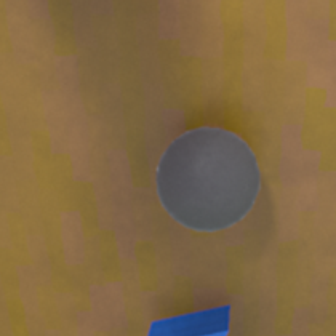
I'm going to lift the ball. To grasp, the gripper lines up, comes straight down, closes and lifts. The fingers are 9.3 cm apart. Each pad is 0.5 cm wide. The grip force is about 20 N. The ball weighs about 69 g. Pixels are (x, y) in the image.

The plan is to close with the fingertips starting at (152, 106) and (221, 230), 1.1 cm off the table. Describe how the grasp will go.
It's held firmly, and lifts cleanly.
